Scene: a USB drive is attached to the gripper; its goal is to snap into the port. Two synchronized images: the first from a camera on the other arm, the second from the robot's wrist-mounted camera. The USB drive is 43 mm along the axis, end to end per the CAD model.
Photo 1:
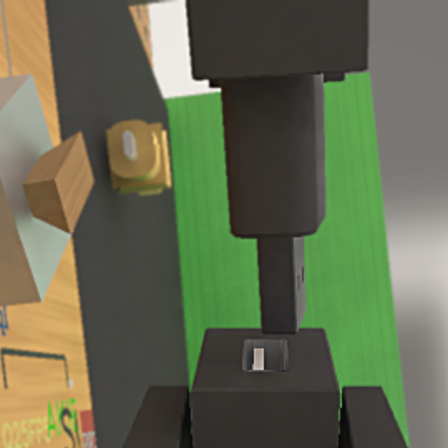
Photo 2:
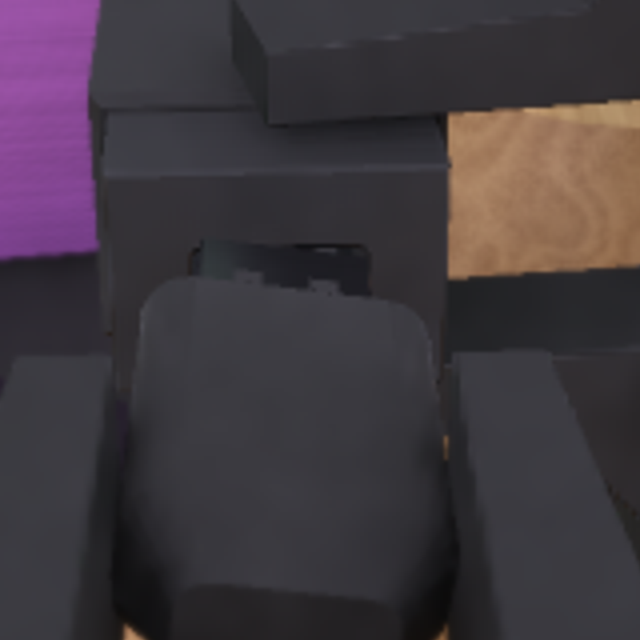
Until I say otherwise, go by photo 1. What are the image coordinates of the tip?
(284, 322)
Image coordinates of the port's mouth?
(265, 354)
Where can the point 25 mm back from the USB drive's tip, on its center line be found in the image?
(276, 113)
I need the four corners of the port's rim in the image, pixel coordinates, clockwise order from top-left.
(246, 339), (284, 339), (286, 370), (244, 370)
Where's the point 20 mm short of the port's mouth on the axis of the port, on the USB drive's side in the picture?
(265, 197)
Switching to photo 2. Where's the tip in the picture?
(280, 274)
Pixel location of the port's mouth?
(278, 282)
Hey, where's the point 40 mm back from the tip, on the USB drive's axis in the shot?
(284, 604)
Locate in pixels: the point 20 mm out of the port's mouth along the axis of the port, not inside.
(292, 405)
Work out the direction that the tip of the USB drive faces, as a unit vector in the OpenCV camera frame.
[-0.02, -0.55, 0.83]
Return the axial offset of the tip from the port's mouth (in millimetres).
4.3 mm
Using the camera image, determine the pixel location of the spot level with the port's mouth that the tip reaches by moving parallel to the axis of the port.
(278, 251)
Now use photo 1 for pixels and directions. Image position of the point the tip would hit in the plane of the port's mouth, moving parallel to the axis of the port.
(284, 354)
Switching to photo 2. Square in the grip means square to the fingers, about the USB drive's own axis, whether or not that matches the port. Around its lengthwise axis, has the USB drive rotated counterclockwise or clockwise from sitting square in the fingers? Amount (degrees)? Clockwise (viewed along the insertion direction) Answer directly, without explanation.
Clockwise, 8°
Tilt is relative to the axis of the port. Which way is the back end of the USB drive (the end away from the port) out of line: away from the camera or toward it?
Away from the camera
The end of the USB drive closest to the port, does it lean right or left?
It leans right.
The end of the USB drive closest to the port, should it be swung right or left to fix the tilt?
It should be swung left.
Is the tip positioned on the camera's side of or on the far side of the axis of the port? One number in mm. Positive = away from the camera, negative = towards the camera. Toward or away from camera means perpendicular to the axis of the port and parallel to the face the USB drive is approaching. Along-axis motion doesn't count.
-2.5
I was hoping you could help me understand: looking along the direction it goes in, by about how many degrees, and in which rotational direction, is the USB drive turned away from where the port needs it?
8° clockwise
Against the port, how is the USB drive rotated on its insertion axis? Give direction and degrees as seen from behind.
Clockwise 8°
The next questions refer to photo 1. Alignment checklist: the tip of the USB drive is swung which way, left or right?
right
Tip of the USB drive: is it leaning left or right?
Right.
